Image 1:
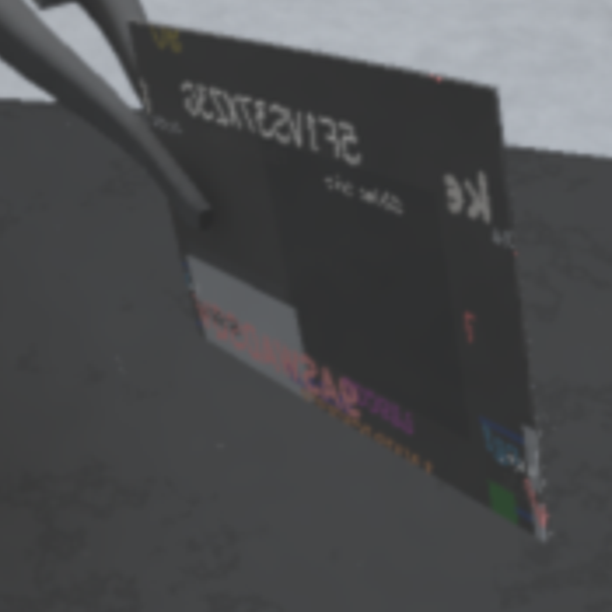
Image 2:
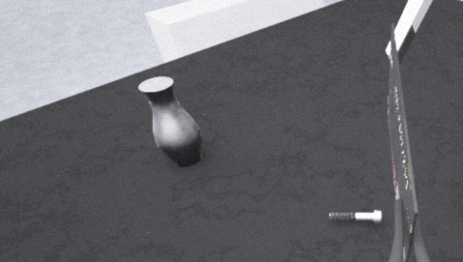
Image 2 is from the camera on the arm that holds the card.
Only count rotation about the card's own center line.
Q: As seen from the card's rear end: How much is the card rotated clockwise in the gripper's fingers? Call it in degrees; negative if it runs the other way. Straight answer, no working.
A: +2
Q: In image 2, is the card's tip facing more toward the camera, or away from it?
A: away
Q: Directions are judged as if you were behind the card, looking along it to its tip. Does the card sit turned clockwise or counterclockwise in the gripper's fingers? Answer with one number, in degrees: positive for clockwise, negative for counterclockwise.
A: +2
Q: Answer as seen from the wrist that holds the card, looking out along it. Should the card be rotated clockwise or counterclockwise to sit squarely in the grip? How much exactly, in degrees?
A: counterclockwise, 2°
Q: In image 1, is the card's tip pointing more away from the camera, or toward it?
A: toward
